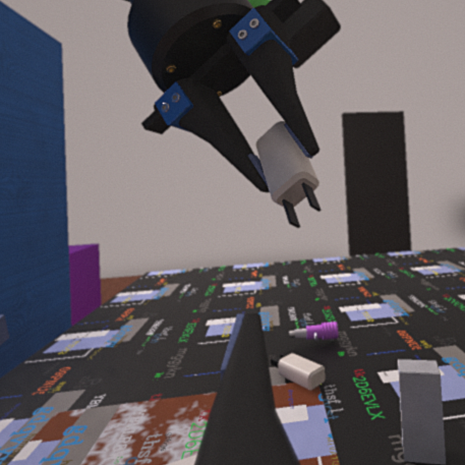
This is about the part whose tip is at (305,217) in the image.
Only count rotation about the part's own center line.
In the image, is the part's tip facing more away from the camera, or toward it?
toward
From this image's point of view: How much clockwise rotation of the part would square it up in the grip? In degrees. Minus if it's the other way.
4
